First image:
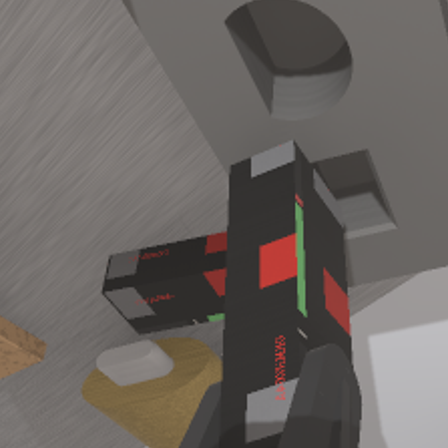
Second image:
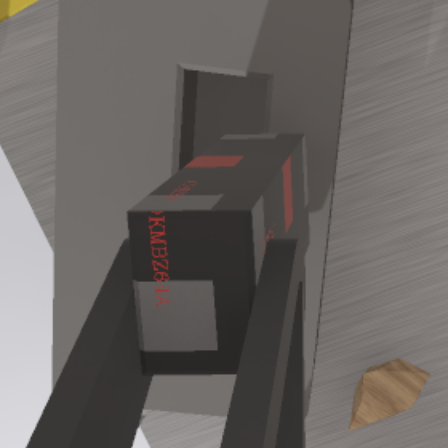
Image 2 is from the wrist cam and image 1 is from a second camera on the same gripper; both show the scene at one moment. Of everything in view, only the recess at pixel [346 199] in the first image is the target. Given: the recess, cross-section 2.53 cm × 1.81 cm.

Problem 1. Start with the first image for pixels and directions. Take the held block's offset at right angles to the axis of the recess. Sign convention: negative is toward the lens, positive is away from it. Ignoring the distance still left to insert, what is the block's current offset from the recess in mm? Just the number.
-5.8

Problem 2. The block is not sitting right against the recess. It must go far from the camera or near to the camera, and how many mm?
Far from the camera, by 5.8 mm.

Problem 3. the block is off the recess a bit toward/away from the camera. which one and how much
toward, 5.8 mm

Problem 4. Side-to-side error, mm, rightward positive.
-14.8 mm

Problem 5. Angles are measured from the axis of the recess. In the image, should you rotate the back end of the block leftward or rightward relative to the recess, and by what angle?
Leftward, 3°

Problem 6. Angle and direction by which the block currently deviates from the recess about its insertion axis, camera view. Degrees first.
8° counterclockwise

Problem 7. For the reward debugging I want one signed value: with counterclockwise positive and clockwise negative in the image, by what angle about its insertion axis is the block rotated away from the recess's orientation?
8°

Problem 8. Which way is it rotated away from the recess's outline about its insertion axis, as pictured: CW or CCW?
CCW
